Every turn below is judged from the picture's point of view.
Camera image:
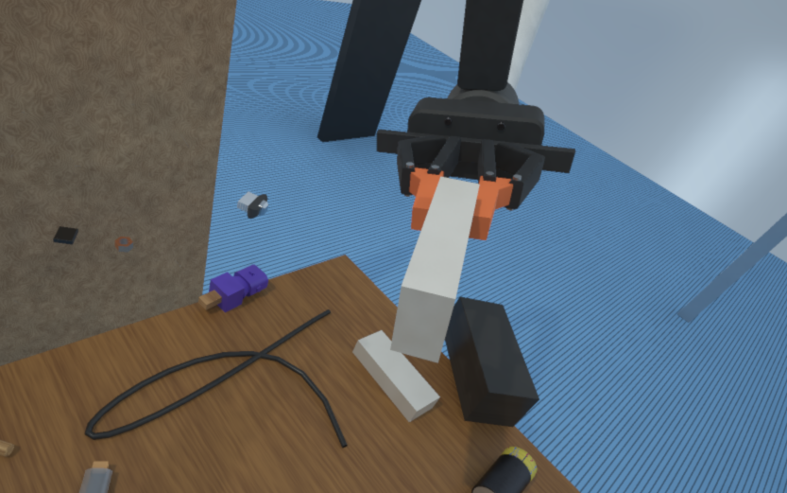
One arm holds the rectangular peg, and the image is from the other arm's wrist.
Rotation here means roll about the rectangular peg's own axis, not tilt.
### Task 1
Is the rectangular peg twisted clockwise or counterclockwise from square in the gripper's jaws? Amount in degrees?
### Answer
4° clockwise

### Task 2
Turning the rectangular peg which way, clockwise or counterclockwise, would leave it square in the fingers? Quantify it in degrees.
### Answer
4° counterclockwise
